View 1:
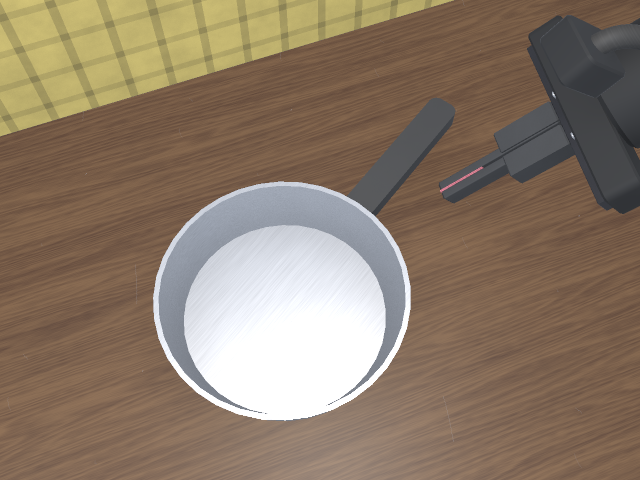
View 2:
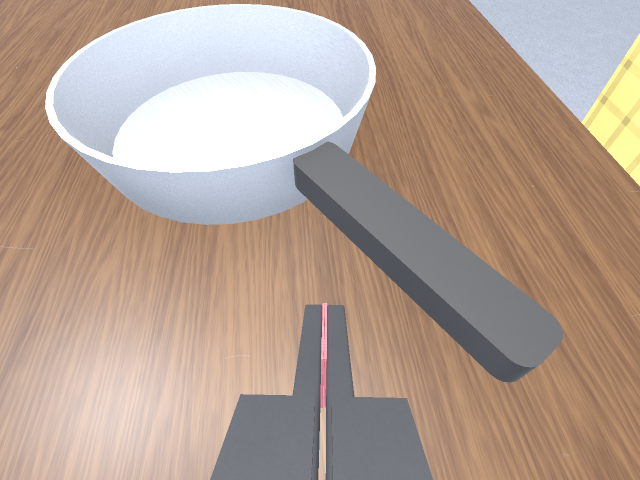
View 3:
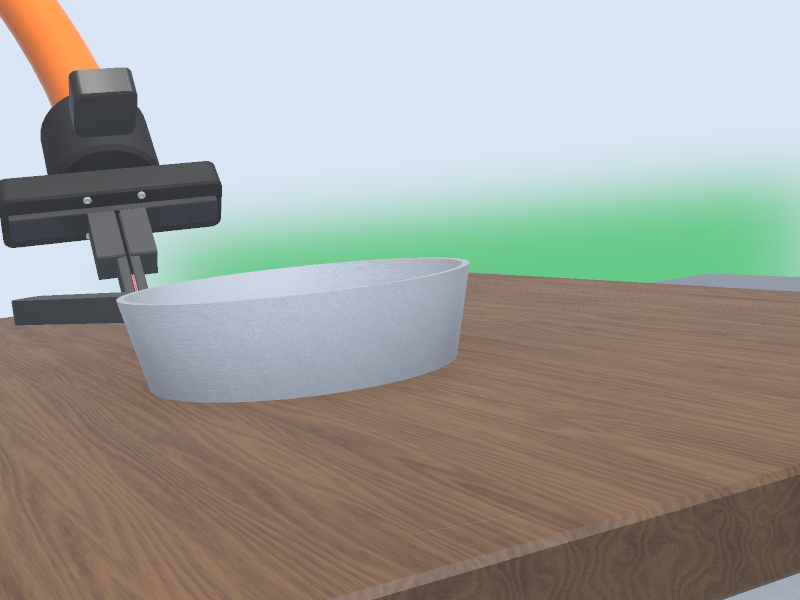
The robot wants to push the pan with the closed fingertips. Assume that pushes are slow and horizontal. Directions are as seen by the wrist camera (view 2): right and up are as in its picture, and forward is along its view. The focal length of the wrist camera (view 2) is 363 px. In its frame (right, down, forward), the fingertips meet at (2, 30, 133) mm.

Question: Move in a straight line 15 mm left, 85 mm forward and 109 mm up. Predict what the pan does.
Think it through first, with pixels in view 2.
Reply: The push goes from (324, 322) to (297, 107).
In view 2, it goes mostly up.
The center of mass is at (235, 120). Projected to the push's height, it's at (234, 115).
The push's line passes right of the center of mass.
Pushing up, right of the center of mass, turns it counterclockwise.
Answer: It slides, and turns counterclockwise by about 30° (seen from above).

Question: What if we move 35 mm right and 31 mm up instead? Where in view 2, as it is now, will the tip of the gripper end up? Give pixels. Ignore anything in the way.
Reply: (420, 236)

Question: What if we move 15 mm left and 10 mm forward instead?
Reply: (285, 316)

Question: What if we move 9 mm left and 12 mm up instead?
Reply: (300, 288)

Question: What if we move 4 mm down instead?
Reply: (324, 331)

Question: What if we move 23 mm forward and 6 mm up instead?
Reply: (323, 296)
